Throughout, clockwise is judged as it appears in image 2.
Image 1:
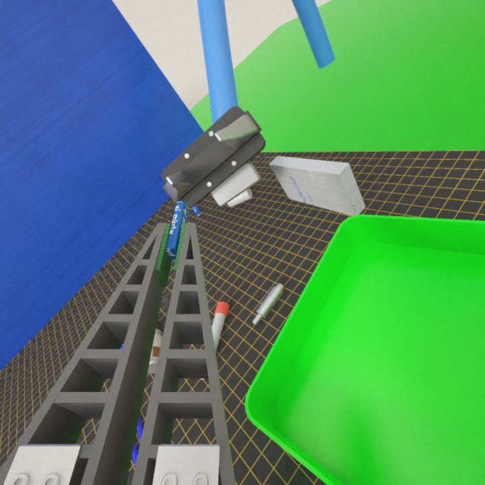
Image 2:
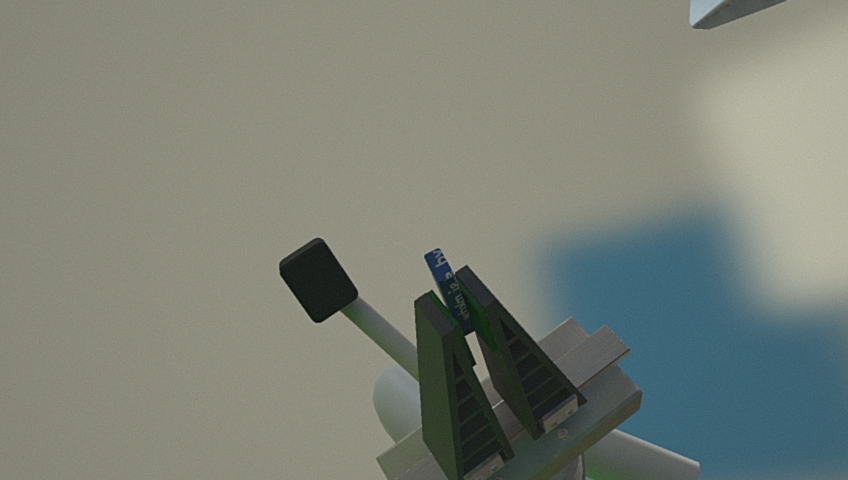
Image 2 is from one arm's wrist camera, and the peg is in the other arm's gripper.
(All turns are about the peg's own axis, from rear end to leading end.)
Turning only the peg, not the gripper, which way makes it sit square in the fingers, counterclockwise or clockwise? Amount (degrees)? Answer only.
9 degrees counterclockwise
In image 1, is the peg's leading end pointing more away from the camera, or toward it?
away
